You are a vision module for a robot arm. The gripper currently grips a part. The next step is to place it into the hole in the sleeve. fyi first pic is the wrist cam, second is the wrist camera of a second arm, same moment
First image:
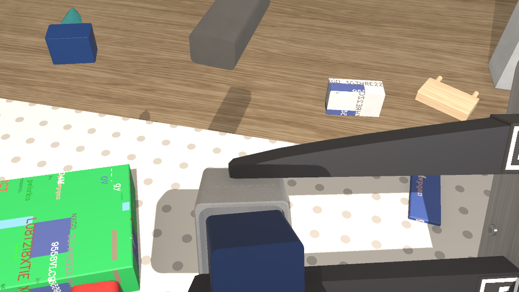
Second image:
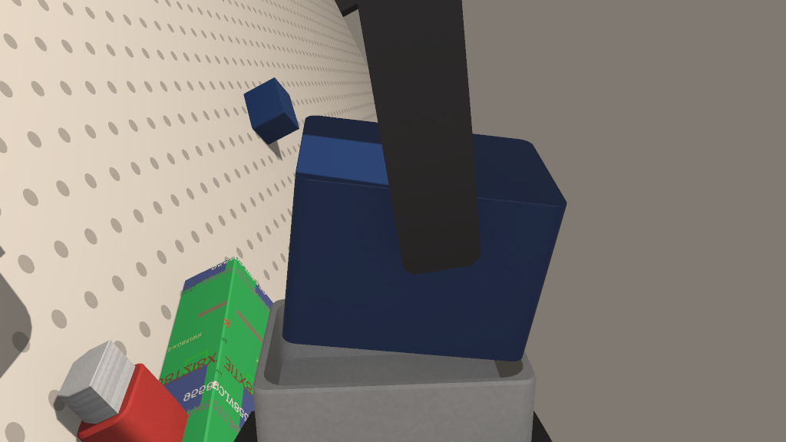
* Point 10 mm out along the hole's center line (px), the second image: (390, 273)
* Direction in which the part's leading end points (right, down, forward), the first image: [-0.16, -0.17, 0.97]
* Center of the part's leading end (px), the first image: (246, 267)
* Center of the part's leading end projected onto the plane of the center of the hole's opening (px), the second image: (400, 338)
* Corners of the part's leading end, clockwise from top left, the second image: (293, 257), (496, 276), (525, 363), (280, 343)
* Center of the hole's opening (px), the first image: (243, 261)
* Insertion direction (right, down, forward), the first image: [-0.03, -0.31, 0.95]
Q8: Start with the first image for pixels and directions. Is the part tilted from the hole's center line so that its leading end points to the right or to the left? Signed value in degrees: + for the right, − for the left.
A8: -8
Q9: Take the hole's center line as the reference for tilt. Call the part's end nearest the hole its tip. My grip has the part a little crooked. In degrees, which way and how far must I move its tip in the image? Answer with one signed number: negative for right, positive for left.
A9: -8°
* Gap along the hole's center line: 5.3 mm
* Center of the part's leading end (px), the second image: (400, 306)
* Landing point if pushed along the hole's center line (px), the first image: (246, 257)
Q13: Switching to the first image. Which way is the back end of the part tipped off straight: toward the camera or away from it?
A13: The back end is tipped toward the camera.
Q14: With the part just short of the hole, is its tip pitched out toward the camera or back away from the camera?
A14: Back away from the camera
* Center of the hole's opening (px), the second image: (391, 335)
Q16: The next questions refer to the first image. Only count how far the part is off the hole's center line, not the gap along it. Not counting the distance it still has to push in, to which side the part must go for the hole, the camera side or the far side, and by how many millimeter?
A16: To the far side, 1.4 mm.
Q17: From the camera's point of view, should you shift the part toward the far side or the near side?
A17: The far side
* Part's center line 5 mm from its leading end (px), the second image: (405, 277)
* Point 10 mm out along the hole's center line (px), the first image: (243, 282)
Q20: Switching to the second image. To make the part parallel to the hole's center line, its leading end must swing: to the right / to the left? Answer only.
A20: Right
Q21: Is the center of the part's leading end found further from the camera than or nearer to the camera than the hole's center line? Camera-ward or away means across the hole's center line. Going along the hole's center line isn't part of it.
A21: Nearer
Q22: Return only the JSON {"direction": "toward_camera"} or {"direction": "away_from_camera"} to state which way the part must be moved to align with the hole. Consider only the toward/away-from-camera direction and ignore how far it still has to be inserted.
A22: {"direction": "away_from_camera"}
